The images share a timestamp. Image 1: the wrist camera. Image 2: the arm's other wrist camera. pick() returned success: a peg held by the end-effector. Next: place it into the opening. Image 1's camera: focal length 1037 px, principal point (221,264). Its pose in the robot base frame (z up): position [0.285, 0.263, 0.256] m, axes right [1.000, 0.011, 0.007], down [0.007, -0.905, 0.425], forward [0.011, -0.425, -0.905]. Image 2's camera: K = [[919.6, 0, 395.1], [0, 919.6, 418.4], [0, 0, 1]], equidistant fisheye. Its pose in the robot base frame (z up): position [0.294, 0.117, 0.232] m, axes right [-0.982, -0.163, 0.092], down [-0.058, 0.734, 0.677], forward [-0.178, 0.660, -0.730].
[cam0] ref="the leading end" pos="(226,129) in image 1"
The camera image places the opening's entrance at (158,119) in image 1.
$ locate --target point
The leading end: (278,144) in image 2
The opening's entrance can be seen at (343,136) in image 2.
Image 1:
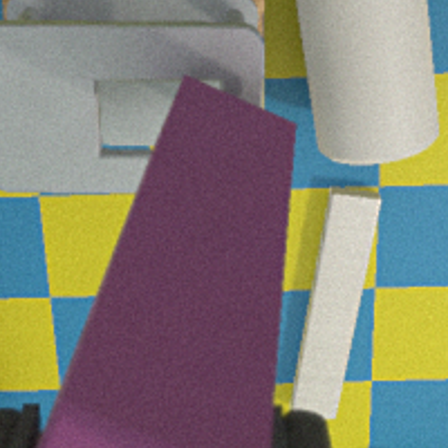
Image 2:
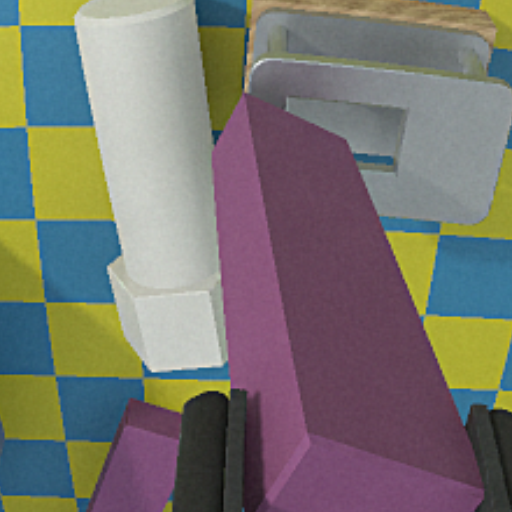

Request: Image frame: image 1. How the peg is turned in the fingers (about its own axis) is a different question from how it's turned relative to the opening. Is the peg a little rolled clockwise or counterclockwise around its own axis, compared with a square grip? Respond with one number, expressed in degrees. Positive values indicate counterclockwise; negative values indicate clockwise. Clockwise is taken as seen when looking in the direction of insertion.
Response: -23
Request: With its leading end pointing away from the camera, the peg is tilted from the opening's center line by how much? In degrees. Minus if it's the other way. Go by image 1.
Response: -4
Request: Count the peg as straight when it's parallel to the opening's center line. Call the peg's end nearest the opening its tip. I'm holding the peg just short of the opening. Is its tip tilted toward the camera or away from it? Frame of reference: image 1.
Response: Toward the camera.
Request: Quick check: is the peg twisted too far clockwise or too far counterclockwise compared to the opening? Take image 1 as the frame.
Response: clockwise
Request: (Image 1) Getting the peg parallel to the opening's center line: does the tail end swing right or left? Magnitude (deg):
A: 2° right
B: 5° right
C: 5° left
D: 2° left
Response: B
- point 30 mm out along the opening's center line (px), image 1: (150,170)
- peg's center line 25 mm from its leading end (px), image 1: (213,181)
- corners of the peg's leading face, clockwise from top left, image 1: (187,77), (291,123), (264,179), (162,135)
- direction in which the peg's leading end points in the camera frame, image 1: [0.09, -0.48, 0.87]
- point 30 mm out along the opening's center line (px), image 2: (350,204)
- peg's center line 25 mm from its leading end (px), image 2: (291,195)
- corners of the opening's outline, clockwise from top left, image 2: (289,98), (406,110), (394,173), (282,163)
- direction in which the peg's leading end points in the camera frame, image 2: [-0.20, -0.63, 0.75]
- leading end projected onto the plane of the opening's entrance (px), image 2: (279,131)
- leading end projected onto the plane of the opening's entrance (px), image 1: (226,119)
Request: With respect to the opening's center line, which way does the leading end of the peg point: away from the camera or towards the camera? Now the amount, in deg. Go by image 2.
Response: 3° away
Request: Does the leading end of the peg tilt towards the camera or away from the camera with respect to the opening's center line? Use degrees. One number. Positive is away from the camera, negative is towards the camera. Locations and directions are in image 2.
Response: +3
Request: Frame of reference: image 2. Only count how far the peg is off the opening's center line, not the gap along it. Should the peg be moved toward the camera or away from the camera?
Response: away from the camera
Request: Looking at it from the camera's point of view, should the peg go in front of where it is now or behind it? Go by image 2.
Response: behind
